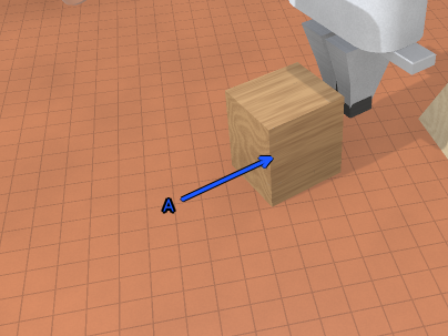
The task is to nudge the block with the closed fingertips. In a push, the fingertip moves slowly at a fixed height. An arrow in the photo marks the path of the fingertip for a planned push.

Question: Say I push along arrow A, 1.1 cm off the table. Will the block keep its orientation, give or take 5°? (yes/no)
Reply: yes
